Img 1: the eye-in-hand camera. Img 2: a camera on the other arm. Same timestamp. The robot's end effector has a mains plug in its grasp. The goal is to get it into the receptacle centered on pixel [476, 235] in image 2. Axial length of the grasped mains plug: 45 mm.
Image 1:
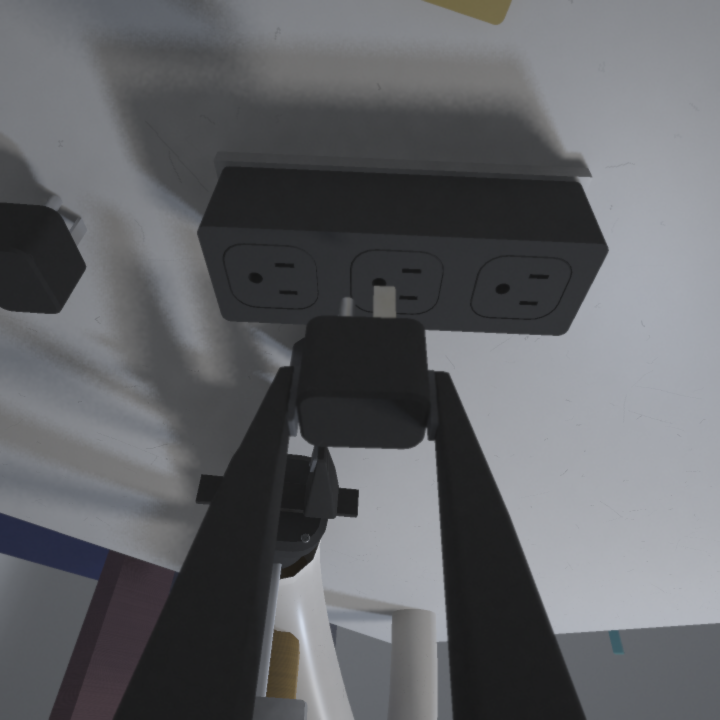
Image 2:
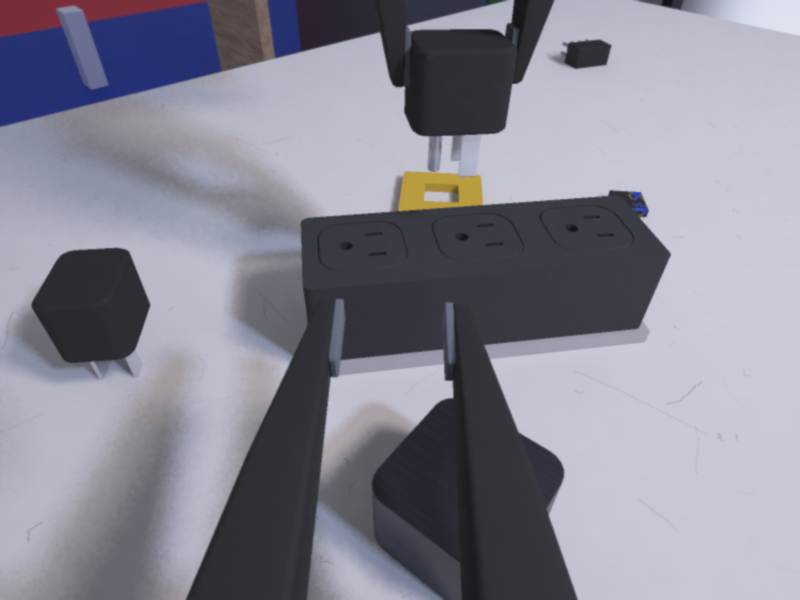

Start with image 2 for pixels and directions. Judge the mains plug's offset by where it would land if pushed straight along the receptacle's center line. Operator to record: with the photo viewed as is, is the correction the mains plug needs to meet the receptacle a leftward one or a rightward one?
Rightward
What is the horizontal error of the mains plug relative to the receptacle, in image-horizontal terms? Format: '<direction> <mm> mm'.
left 12.8 mm
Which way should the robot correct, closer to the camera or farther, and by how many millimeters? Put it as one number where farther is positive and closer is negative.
-8.7 mm
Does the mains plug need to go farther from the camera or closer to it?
Closer to the camera, by 8.7 mm.
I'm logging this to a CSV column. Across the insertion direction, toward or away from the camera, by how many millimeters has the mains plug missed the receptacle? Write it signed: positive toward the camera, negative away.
-8.7
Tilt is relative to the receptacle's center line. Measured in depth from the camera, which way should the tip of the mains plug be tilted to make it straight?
Away from the camera
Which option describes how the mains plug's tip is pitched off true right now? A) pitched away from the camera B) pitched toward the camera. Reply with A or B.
B
